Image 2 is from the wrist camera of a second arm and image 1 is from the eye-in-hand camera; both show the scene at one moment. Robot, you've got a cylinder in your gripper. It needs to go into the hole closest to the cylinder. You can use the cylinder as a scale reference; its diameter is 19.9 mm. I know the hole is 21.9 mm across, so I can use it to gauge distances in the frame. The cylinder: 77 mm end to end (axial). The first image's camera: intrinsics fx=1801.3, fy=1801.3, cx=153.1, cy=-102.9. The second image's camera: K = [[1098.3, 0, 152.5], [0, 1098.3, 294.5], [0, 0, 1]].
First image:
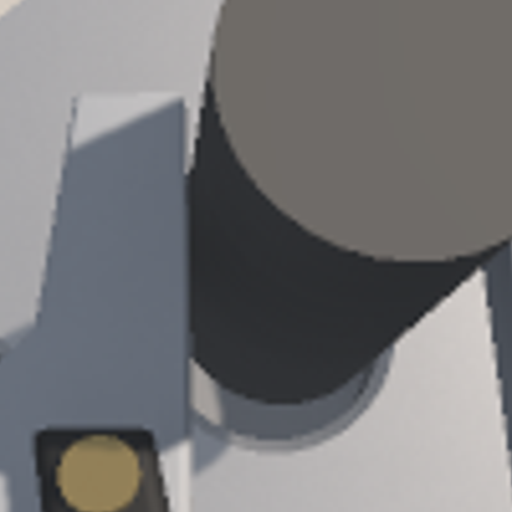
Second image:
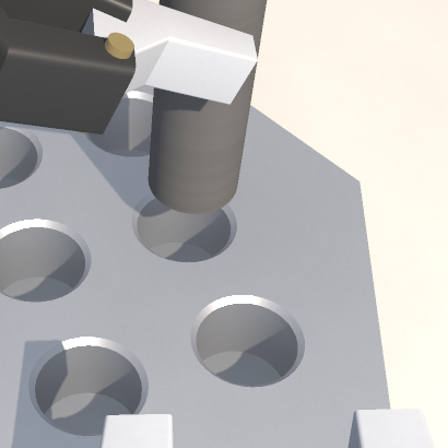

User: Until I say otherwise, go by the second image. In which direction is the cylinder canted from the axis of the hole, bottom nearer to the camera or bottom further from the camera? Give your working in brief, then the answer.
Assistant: If it were straight, the cylinder would be seen about 45° from end-on
It's seen about 43° from end-on
Its top leans 45 - 43 = 2° nearer to the camera, so its bottom points further from the camera
So: Further
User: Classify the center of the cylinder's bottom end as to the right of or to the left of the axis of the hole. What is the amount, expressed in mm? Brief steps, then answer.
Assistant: Bottom at [192, 180], hole at [184, 222]
Gap along the axis ≈ 14.0 mm
Pushed straight in, it lands at [187, 223]
Its miss has a component of 3.6 px to the right
Scale that way ≈ 4.33 px/mm
Offset = 3.6 / 4.33 = 0.8 mm
So: Right, 0.8 mm
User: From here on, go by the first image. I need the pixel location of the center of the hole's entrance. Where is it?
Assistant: [271, 323]
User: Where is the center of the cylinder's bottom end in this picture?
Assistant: [280, 292]
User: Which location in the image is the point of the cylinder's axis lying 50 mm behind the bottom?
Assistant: [344, 176]
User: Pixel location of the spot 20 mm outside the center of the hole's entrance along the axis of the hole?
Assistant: [280, 290]
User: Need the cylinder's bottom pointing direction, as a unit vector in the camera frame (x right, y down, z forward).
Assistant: [-0.02, 0.35, 0.93]
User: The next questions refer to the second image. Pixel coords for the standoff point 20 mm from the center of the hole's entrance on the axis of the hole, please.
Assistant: [191, 159]
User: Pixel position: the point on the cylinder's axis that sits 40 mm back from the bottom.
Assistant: [208, 37]
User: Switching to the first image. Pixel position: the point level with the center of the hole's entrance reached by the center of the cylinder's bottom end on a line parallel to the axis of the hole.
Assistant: [273, 314]
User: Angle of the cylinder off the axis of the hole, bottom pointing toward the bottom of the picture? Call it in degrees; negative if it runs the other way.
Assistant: -1
